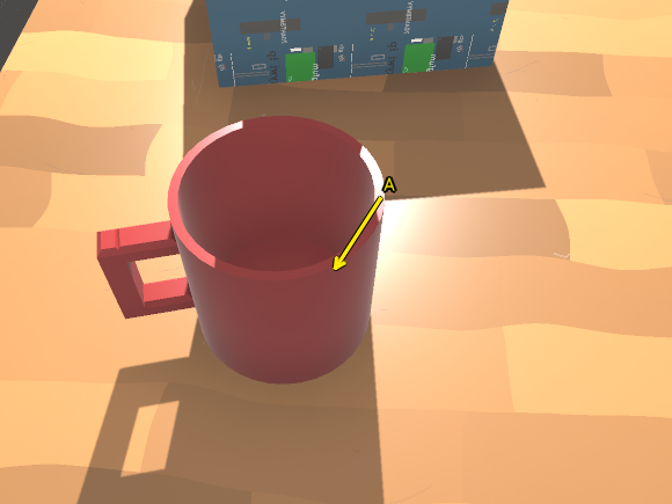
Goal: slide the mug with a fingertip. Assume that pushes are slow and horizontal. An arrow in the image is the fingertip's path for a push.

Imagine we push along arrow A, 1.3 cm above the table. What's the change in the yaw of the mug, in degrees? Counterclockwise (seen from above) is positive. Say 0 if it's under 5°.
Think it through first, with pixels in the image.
The push goes from (380, 198) to (335, 268).
In the image, it goes mostly down.
The center of mass is at (266, 266). Projected to the push's height, it's at (269, 291).
The push's line passes right of the center of mass.
Pushing down, right of the center of mass, turns it clockwise.
Answer: -19
